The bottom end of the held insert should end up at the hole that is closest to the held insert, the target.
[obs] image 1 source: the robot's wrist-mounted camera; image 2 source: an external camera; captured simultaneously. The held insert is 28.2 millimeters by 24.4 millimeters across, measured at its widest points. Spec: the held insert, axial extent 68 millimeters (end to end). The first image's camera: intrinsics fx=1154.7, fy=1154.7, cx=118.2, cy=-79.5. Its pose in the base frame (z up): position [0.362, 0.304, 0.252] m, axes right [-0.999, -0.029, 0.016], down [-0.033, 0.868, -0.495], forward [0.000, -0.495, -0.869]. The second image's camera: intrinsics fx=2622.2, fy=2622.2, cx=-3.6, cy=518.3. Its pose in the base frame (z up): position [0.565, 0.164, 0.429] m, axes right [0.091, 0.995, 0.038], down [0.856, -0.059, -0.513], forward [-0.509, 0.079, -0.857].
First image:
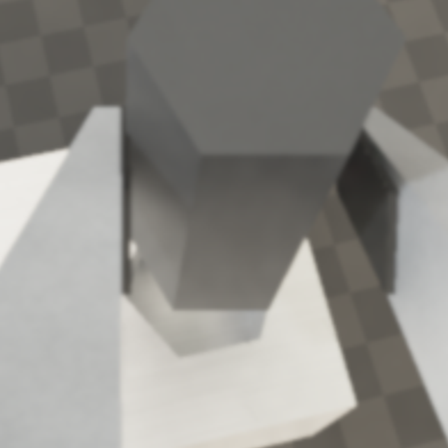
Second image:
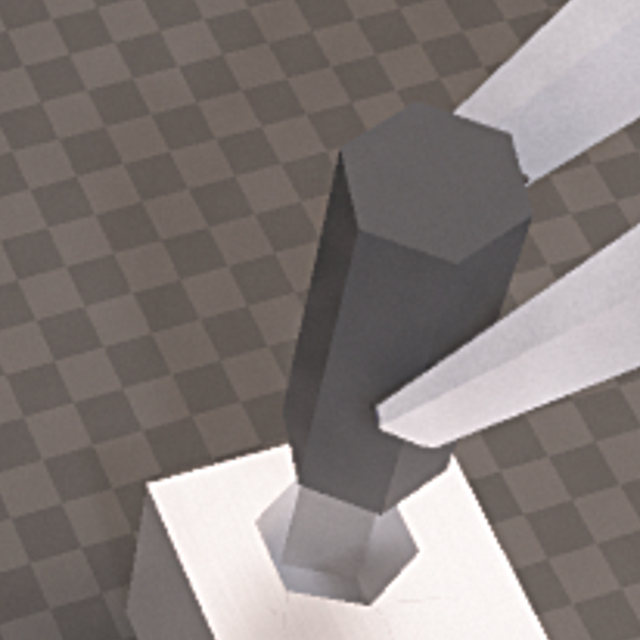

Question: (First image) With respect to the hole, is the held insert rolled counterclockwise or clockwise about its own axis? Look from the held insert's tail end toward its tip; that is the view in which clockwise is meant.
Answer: clockwise
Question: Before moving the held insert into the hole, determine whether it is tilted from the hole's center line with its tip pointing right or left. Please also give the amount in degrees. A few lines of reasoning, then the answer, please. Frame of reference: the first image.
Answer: Tip at (217, 228)
50 mm back along its center line: (249, 105)
If it were straight, that would be at (256, 112)
The difference has a component of 7.0 px left
At about 8.73 px/mm, that's 7.0 / 8.73 = 0.8 mm
Its tail end leans asin(0.8 / 50) = 1° that way, so its tip points right
Answer: 1° right
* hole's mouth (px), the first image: (201, 275)
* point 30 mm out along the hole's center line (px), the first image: (217, 230)
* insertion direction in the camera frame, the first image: [-0.02, 0.49, 0.87]
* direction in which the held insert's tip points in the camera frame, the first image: [0.00, 0.51, 0.86]
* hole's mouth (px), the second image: (336, 536)
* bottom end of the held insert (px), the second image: (364, 440)
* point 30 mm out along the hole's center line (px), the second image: (364, 442)
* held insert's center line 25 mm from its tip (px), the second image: (387, 354)
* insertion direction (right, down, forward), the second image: [-0.04, 0.51, 0.86]
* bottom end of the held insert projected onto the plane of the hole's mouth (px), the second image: (335, 536)
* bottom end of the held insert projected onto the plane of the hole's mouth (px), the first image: (201, 274)
